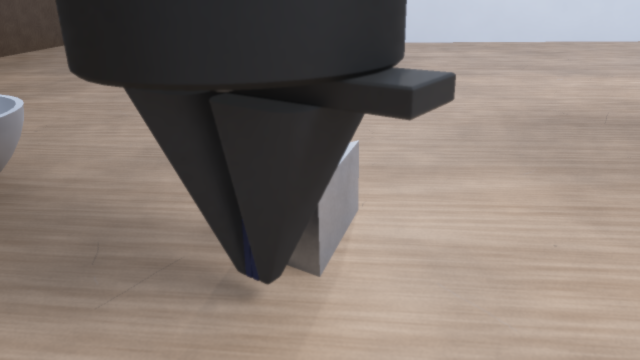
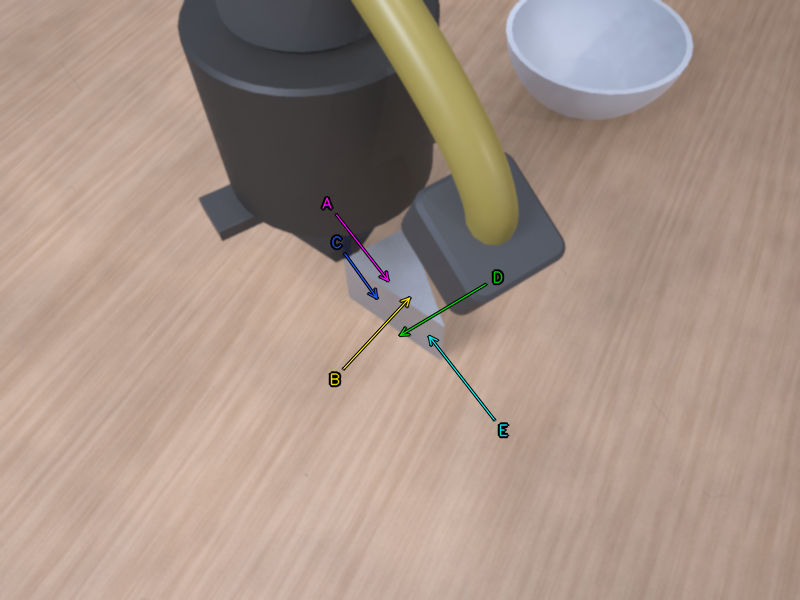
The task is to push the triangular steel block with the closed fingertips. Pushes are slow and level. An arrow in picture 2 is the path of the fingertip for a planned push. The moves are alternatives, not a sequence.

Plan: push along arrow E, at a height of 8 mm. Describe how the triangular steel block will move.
It slides along with almost no turn.

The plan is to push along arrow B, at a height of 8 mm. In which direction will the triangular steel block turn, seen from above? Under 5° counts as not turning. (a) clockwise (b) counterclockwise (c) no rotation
b

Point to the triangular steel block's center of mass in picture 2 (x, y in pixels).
[398, 288]
